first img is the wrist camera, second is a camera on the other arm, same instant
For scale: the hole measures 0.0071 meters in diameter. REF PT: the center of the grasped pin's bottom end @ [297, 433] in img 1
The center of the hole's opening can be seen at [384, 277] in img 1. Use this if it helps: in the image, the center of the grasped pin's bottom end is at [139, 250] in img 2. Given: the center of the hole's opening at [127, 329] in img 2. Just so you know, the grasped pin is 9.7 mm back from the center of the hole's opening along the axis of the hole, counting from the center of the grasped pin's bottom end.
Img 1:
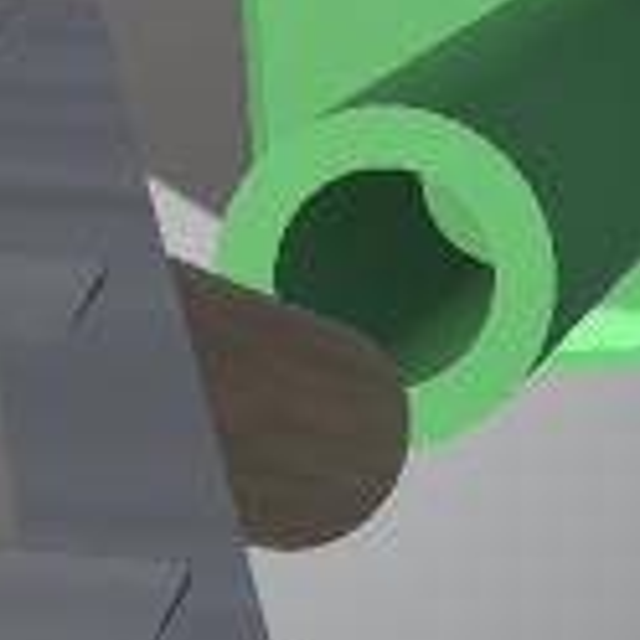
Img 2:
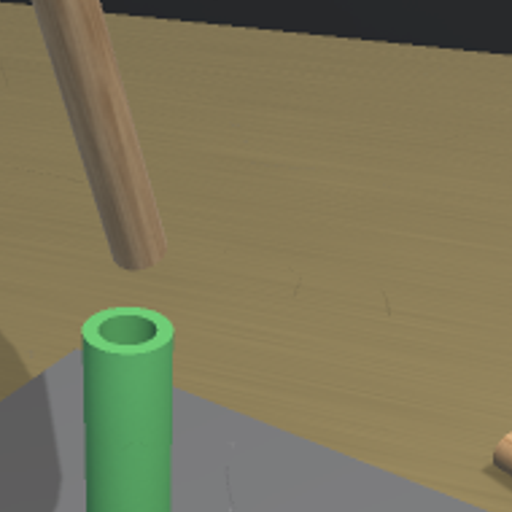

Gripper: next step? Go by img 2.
Swing the grasped pin's tail end 12.5 degrees right and 14.0 degrees farther from the camera, pivoting on its tip. Shift the grasped pin 1.5 mm left and 1.9 mm closer to the camera. Then guide it straight in.
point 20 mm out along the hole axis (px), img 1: [180, 442]
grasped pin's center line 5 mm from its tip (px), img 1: [250, 420]
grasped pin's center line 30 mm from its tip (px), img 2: [77, 41]
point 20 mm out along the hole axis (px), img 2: [126, 178]
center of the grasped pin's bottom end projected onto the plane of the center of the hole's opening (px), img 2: [139, 321]
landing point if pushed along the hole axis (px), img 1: [387, 354]
